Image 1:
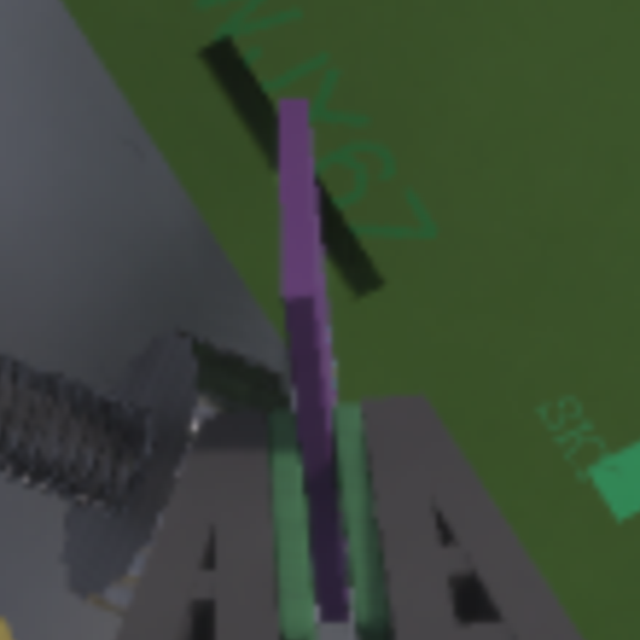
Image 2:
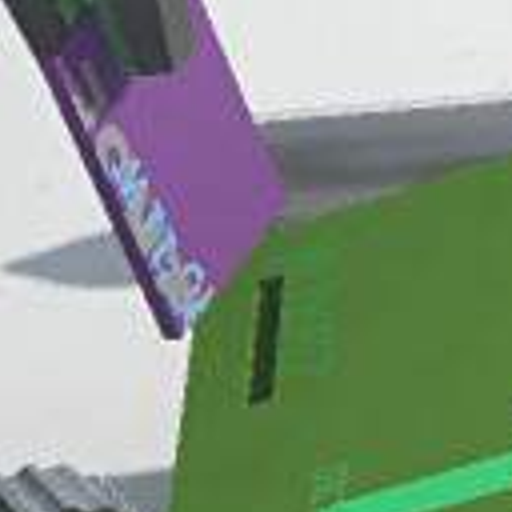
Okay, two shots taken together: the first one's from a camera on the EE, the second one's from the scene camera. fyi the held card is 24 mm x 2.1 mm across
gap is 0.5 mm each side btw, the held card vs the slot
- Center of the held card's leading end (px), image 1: (307, 243)
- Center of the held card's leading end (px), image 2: (228, 270)
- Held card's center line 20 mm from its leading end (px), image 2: (152, 99)
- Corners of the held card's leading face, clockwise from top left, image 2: (272, 204), (289, 202), (182, 340), (164, 341)
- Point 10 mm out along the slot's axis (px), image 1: (293, 225)
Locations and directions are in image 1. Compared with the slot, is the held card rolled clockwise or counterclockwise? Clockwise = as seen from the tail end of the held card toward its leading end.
Clockwise
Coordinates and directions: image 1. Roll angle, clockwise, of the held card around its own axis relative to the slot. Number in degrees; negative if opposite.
24.7
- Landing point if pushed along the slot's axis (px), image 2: (263, 349)
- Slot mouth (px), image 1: (292, 170)
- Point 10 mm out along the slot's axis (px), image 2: (227, 256)
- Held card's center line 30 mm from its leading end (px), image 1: (316, 447)
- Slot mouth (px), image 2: (264, 338)
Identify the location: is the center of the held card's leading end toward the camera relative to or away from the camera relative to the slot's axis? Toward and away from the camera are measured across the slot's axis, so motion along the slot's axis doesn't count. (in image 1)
Away
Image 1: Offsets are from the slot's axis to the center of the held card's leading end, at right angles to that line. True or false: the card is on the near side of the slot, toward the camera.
False
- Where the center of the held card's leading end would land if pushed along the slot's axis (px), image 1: (305, 191)
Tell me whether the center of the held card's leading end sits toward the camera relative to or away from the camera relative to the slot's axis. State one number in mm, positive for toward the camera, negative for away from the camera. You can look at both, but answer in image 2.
2.0
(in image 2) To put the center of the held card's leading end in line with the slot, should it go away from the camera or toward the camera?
Away
